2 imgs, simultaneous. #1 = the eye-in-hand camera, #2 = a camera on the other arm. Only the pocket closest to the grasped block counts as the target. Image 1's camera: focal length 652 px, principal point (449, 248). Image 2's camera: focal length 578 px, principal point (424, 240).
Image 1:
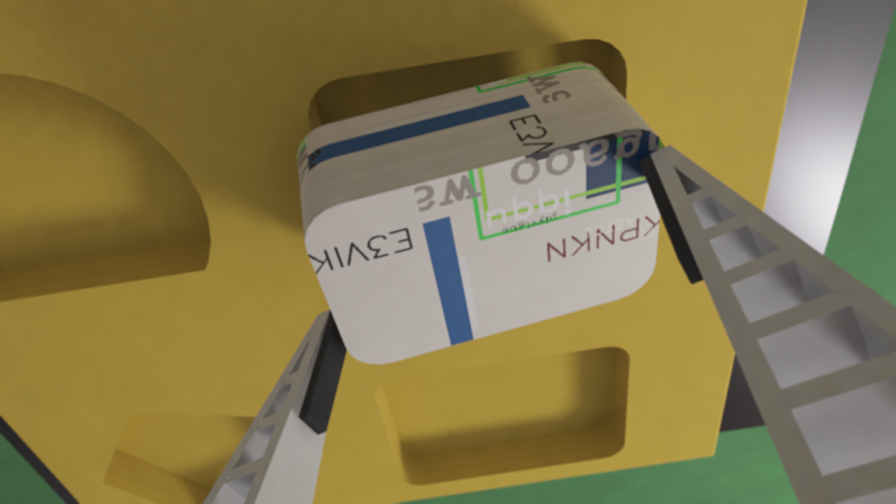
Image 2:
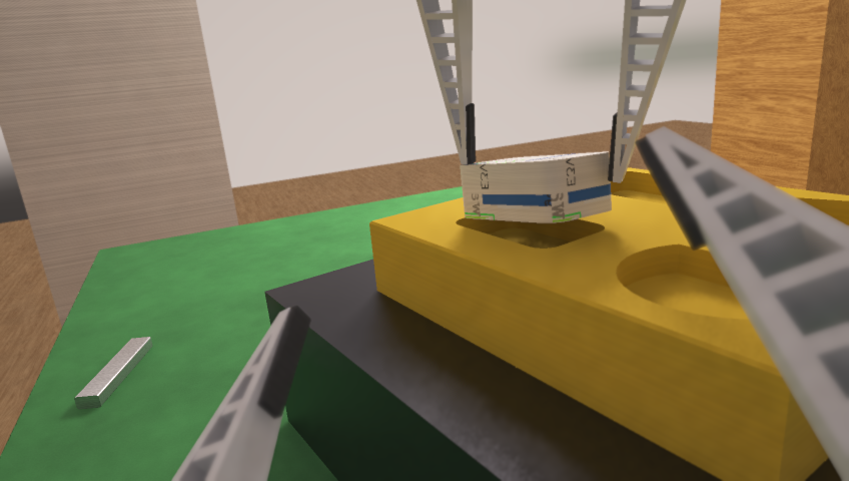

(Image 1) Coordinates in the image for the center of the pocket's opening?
(474, 154)
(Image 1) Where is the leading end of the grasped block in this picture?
(463, 179)
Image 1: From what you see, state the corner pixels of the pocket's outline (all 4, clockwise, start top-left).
(297, 84), (628, 31), (621, 212), (347, 255)
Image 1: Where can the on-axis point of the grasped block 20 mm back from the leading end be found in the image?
(490, 243)
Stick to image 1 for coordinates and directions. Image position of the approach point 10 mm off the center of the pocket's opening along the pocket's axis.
(480, 180)
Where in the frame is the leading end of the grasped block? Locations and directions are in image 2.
(534, 213)
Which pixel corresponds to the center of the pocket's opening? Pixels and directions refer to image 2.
(526, 224)
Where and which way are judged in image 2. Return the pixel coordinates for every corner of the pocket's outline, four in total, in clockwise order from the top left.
(448, 222), (512, 204), (613, 227), (544, 251)
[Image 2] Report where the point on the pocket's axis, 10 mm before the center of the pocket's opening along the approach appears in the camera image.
(525, 202)
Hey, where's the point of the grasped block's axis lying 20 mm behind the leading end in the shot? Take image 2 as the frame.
(531, 168)
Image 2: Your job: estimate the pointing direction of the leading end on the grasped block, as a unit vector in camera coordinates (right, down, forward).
[0.10, 0.98, 0.16]
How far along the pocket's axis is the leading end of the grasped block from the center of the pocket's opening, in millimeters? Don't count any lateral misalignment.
5.1 mm
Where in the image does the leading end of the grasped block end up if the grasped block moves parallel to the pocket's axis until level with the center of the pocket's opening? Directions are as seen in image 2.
(534, 224)
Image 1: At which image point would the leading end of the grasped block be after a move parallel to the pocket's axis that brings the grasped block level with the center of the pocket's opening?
(461, 166)
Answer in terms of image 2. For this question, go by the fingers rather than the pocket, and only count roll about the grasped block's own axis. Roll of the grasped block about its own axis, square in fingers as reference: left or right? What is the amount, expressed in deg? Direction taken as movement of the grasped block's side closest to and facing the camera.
Left, 24 degrees
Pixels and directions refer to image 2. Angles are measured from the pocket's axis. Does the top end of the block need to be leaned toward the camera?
Yes
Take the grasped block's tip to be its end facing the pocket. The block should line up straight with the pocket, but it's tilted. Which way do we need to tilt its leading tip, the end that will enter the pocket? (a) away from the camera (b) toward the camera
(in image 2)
a
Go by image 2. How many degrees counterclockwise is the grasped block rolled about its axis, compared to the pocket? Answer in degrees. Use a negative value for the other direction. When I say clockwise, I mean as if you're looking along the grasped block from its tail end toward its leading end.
2
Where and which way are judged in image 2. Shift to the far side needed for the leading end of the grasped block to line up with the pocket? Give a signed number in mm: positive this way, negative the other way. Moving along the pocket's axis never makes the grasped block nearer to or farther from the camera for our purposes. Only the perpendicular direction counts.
0.6
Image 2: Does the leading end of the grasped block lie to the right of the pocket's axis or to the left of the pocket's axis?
Right
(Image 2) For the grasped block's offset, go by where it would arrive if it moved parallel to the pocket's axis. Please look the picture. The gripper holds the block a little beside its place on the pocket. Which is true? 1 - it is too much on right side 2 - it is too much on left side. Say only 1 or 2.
1
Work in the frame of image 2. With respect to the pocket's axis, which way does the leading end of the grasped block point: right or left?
Right
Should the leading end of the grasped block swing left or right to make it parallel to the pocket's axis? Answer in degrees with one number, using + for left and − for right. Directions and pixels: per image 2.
3
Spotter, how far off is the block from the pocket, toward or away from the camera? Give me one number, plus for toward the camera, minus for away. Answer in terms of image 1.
-2.0 mm
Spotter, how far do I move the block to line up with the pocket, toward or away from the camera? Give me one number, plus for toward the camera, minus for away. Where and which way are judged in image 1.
+2.0 mm
